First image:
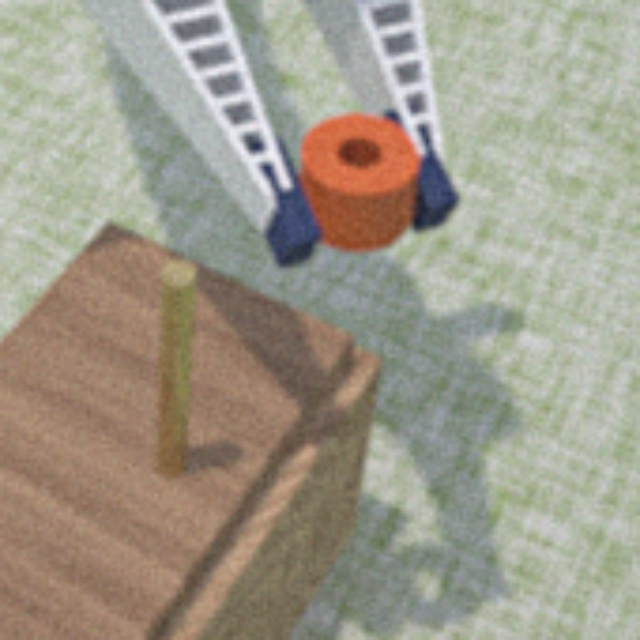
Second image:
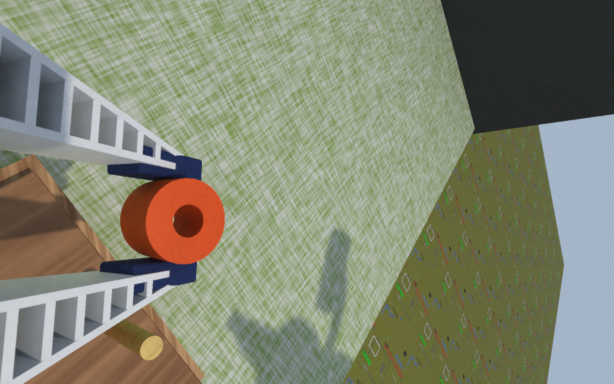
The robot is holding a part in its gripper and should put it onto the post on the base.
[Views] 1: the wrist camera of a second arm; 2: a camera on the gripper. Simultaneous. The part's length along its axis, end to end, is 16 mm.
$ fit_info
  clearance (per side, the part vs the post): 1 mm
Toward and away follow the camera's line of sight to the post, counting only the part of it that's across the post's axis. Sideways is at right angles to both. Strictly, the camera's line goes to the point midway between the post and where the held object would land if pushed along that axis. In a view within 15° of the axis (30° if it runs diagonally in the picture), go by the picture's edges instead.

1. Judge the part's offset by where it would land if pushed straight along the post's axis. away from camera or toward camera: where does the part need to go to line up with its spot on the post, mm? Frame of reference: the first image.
toward camera, 18.3 mm

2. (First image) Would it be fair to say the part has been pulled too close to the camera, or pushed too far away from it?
pushed
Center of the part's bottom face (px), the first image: [353, 212]
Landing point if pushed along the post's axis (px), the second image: [155, 218]
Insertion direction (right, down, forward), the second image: [-0.73, 0.04, 0.68]
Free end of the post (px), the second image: [151, 347]
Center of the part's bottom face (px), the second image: [160, 218]
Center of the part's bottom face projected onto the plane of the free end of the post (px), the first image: [352, 222]

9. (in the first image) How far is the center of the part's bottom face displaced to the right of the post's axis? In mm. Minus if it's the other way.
32.6

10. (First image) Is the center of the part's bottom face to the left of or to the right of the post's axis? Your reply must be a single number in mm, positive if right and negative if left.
32.6
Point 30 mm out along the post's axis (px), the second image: [208, 380]
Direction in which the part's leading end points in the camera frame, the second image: [-0.73, 0.01, 0.68]
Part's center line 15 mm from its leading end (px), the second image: [186, 220]
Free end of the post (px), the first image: [179, 272]
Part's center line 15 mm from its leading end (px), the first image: [359, 158]

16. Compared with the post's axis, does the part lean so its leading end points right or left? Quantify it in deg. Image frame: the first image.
Right, 1°
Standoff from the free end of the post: 2.8 mm
